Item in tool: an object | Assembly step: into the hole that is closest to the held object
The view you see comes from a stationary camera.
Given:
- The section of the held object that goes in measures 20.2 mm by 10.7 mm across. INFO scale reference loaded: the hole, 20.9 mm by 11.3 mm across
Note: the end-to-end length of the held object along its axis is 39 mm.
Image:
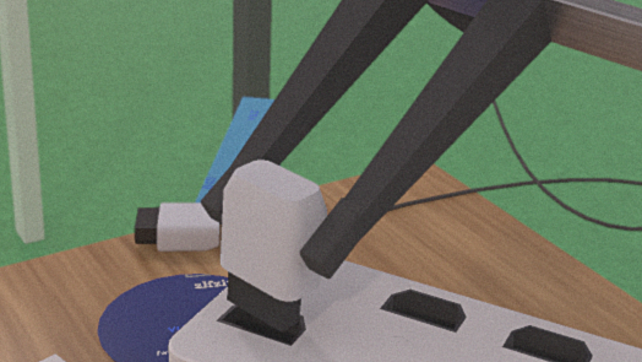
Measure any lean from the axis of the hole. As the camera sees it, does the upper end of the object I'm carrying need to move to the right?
No

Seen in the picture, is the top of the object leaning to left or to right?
right

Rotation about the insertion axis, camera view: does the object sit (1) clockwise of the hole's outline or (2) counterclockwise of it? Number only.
1

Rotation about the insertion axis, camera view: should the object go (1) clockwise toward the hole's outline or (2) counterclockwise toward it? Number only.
2

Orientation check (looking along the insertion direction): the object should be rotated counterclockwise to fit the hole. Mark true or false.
True
